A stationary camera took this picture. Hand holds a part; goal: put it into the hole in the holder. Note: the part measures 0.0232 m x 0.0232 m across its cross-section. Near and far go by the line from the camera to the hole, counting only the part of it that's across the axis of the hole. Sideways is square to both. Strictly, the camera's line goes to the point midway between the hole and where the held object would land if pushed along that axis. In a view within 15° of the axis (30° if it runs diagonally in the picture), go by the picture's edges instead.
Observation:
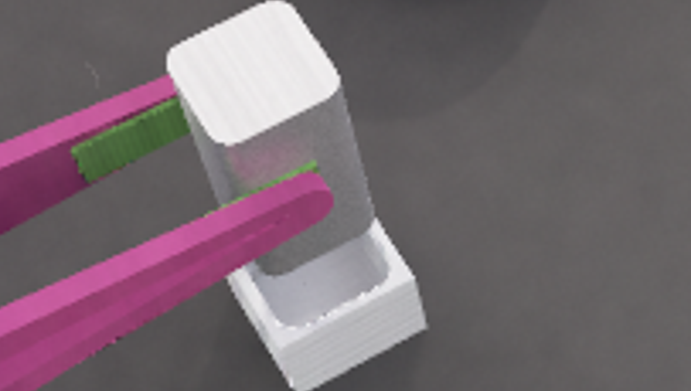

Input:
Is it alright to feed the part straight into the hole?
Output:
Yes. It's lined up and straight, so slide it straight in.
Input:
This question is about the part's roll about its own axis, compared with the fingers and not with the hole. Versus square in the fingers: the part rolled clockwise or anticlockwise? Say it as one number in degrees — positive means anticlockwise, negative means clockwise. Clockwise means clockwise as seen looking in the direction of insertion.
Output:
0
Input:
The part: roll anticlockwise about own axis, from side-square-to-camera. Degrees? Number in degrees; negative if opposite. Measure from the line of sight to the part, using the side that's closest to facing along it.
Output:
12
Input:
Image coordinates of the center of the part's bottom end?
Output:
[296, 207]
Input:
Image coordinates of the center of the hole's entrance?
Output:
[312, 257]
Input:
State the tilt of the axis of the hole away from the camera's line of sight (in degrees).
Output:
33°
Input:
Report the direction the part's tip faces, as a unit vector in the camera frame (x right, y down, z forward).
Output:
[0.01, 0.49, 0.87]
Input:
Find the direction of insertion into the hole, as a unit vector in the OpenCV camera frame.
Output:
[0.02, 0.49, 0.87]
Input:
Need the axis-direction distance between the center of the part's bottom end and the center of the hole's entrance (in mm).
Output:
18 mm
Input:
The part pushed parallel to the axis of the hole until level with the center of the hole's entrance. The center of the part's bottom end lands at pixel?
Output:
[312, 258]
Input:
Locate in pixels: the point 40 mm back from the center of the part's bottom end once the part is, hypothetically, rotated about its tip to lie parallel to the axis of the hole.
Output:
[253, 77]
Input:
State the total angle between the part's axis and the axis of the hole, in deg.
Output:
0°
